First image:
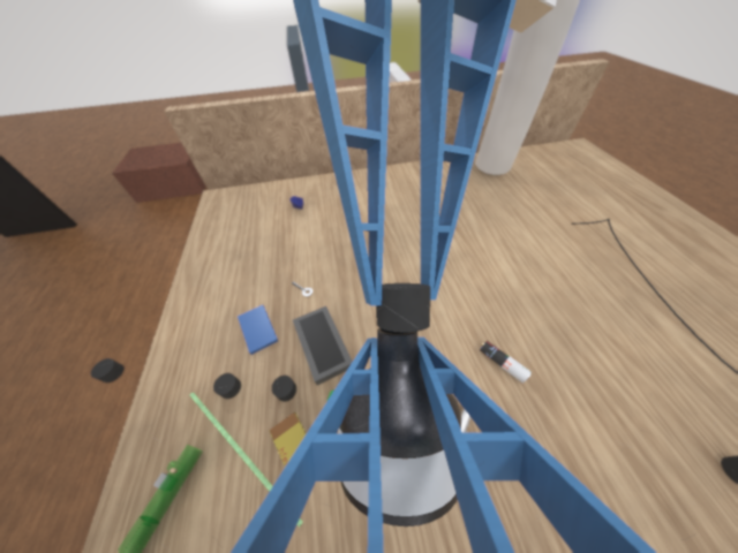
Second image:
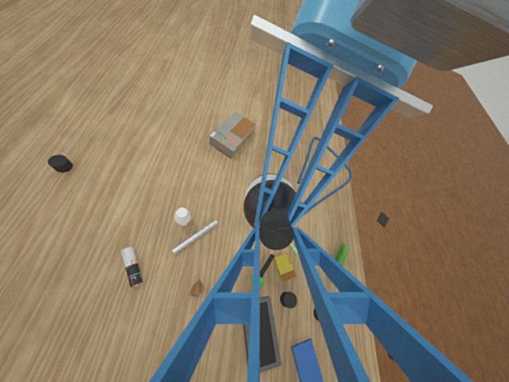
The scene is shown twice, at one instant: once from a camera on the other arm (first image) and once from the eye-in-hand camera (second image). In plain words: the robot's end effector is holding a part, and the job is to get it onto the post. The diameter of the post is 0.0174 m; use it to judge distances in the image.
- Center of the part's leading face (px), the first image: (402, 324)
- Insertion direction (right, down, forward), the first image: [0.02, 1.00, 0.07]
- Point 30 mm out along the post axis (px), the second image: (278, 253)
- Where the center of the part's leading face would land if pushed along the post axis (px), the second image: (274, 221)
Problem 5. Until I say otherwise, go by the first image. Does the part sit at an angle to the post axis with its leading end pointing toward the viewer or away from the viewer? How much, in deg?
Away, 1°
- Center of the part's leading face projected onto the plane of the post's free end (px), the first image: (403, 332)
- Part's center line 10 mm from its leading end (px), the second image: (275, 230)
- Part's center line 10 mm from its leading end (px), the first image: (402, 300)
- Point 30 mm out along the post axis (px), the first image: (396, 258)
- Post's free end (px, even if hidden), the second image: (274, 227)
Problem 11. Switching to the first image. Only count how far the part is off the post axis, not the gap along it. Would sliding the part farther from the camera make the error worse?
No
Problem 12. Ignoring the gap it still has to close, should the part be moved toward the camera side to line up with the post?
No
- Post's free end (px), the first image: (397, 329)
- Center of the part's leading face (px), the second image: (274, 223)
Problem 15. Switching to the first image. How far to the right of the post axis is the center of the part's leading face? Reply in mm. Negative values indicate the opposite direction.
2.4
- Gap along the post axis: 3.0 mm
